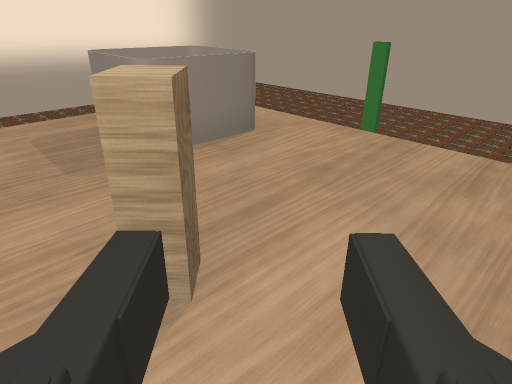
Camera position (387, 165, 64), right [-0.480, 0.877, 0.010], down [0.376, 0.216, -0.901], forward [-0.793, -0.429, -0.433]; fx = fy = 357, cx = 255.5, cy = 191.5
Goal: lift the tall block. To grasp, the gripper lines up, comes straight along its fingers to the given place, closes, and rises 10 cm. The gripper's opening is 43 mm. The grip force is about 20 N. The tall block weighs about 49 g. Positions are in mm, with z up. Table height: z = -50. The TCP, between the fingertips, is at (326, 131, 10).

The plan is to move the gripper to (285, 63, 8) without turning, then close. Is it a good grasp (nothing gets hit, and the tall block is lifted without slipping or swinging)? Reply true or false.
true

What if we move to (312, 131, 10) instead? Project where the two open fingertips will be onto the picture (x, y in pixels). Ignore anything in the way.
(202, 236) and (359, 238)

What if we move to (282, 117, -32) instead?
(223, 281) and (328, 282)
